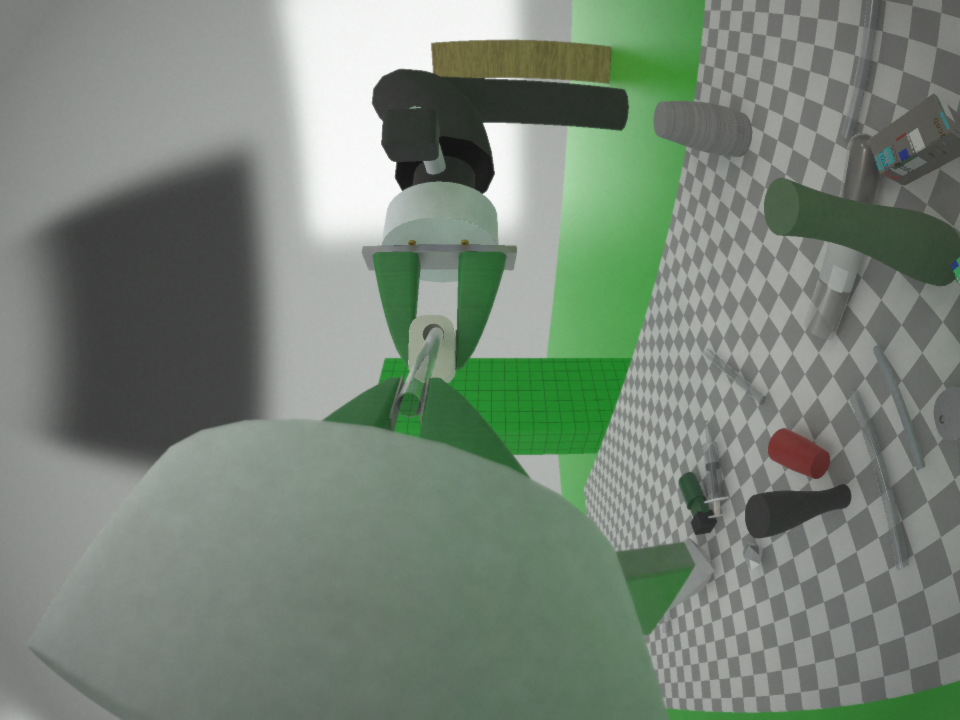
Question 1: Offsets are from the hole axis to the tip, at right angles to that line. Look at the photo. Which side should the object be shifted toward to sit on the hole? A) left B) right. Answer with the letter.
A

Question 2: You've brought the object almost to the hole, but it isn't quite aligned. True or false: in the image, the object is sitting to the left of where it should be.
False

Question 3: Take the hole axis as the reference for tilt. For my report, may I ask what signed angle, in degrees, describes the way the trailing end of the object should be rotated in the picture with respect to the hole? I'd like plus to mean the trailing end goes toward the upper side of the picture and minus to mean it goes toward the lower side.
+22°

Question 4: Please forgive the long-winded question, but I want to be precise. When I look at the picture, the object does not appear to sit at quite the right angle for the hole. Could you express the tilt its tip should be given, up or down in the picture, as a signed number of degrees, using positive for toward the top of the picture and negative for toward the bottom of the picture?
-22°

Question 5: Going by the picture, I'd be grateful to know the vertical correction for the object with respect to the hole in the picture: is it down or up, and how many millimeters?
Up, 1.2 mm
